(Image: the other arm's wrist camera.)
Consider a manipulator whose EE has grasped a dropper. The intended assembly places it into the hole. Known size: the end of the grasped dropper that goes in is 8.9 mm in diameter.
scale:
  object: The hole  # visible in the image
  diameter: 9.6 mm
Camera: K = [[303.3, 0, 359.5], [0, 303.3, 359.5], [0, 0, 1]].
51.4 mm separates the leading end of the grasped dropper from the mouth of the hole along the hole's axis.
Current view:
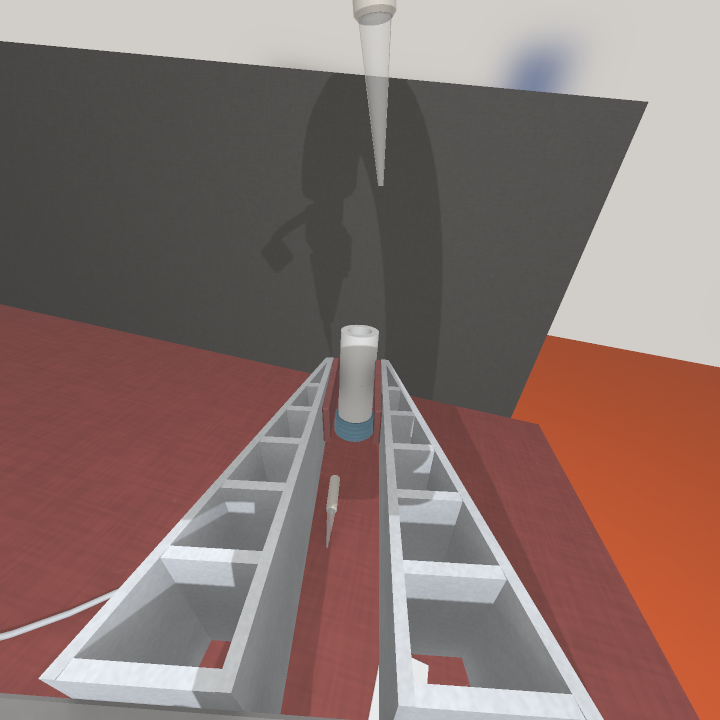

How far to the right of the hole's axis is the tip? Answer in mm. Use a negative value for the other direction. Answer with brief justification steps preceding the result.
Tip at [380, 185], hole at [360, 330]
Gap along the axis ≈ 51.4 mm
Pushed straight in, it lands at [369, 330]
Its miss has a component of 9.7 px right
Scale that way ≈ 2.46 px/mm
Offset = 9.7 / 2.46 = 3.9 mm
Answer: +3.9

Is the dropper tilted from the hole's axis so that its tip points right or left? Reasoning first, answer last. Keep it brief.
Tip at [380, 185]
30 mm back along its center line: [376, 63]
If it were straight, that would be at [389, 69]
The difference has a component of 13.5 px left
At about 3.46 px/mm, that's 13.5 / 3.46 = 3.9 mm
Its back end leans asin(3.9 / 30) = 7° that way, so its tip points right
Answer: right

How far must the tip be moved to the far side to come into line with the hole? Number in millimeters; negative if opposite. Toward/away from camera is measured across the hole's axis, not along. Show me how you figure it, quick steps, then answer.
Tip at [380, 185], hole at [360, 330]
Gap along the axis ≈ 51.4 mm
Pushed straight in, it lands at [369, 330]
Its miss has a component of 1.2 px to the far side
Scale that way ≈ 0.81 px/mm
Offset = 1.2 / 0.81 = 1.5 mm
Answer: -1.5

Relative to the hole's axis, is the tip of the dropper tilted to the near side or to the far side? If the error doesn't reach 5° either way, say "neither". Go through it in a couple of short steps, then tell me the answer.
If it were straight, the dropper would be seen about 95° from end-on
It's seen about 86° from end-on
Its back end leans 95 - 86 = 9° to the near side, so its tip points to the far side
Answer: far side
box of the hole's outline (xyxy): [348, 326, 371, 334]
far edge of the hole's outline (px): [360, 327]
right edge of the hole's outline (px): [371, 331]
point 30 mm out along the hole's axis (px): [364, 252]
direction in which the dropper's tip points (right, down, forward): [0.08, 0.83, 0.55]
